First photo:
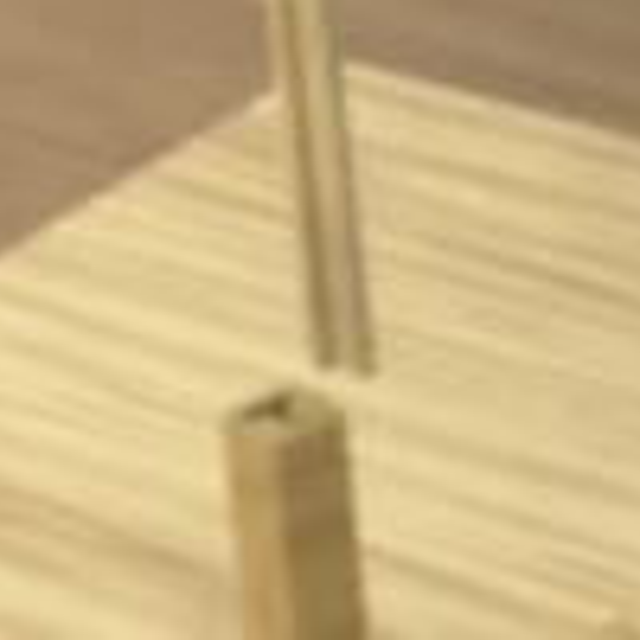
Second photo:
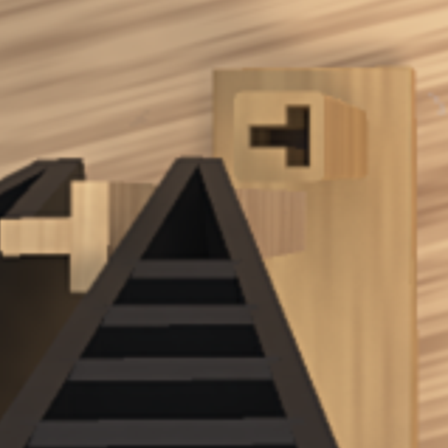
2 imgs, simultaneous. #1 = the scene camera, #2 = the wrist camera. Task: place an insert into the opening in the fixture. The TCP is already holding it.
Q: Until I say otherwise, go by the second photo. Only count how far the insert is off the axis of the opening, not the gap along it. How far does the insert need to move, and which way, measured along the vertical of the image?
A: 10 mm toward the top
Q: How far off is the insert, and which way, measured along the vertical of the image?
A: 10 mm toward the bottom
